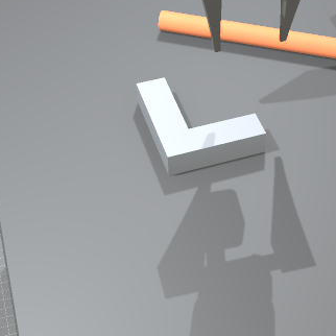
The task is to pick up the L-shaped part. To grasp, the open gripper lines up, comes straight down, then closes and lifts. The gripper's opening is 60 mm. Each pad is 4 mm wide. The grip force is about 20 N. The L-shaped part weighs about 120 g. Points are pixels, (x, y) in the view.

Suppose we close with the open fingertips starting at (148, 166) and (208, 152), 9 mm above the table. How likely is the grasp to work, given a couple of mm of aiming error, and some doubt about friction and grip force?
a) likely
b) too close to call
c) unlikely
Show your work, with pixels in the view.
Way in: a finger hits the L-shaped part at (209, 141).
Answer: c
